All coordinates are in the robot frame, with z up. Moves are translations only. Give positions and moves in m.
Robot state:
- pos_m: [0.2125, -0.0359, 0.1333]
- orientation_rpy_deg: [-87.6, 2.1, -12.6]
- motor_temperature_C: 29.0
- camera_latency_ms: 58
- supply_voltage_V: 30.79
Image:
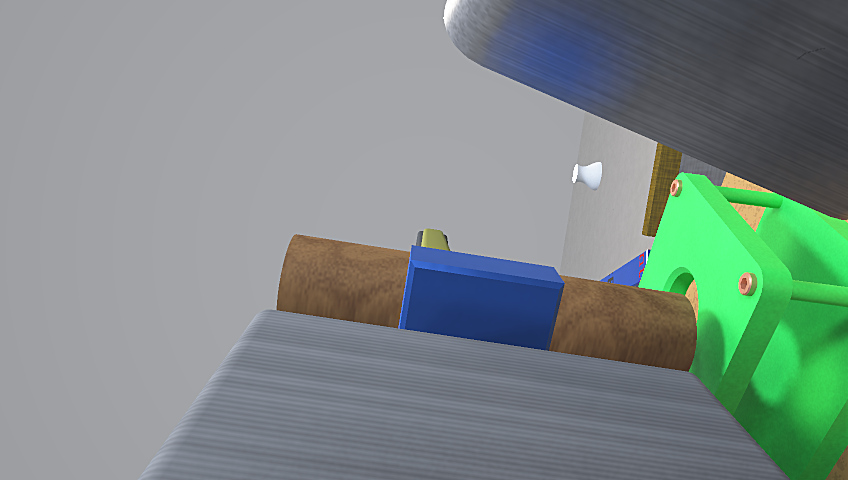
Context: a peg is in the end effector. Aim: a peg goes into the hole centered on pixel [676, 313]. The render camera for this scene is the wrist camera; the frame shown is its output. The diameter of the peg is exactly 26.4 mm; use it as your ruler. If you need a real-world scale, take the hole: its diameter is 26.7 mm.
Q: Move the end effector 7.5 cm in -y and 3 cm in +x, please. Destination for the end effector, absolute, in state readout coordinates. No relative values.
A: [0.2425, -0.1109, 0.1333]
